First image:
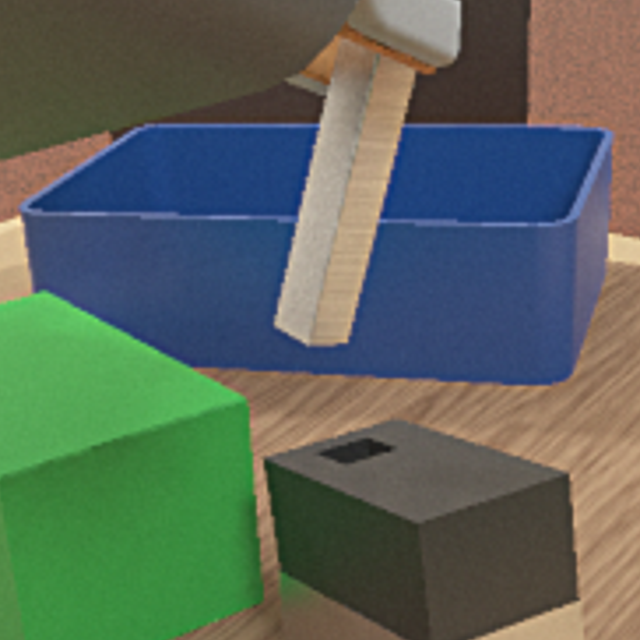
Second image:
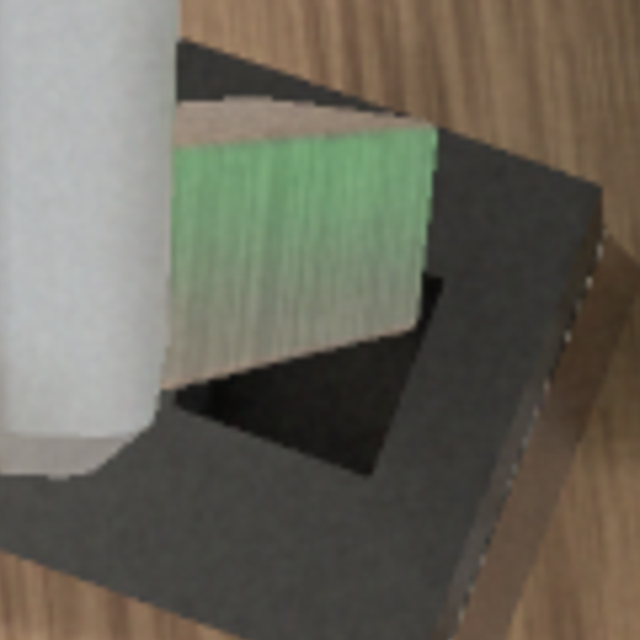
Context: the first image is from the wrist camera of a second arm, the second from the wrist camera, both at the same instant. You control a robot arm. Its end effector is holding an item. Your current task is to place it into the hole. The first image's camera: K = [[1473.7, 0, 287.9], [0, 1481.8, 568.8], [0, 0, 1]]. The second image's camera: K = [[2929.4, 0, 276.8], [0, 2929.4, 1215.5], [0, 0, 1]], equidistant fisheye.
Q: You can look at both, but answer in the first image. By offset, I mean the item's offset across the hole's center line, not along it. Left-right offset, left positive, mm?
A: 5 mm
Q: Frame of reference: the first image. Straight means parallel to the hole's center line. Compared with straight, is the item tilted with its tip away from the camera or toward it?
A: It's tilted with its tip away from the camera.
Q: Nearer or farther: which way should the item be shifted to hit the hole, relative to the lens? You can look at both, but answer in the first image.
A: Farther
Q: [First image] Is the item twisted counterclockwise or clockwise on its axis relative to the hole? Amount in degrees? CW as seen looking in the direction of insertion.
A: counterclockwise, 11°
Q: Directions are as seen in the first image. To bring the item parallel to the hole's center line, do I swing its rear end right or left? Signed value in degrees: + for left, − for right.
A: 21
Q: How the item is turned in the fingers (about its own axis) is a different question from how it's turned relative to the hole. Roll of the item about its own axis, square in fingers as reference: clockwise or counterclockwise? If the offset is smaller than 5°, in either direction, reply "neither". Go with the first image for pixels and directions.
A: neither
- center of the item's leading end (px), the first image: (310, 333)
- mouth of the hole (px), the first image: (356, 450)
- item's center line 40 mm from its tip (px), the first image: (365, 108)
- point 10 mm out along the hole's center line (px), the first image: (349, 398)
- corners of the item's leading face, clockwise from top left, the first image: (272, 324), (313, 322), (348, 343), (307, 345)
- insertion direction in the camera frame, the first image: [0.14, 0.92, 0.36]
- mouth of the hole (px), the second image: (307, 342)
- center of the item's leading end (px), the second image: (328, 213)
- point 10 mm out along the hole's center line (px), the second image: (287, 328)
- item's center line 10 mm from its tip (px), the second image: (232, 227)
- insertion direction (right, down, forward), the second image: [0.11, -0.22, 0.97]
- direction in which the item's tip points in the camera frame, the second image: [0.43, -0.36, 0.83]
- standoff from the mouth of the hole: 23 mm
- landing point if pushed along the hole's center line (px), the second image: (369, 263)
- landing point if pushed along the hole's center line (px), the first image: (327, 456)
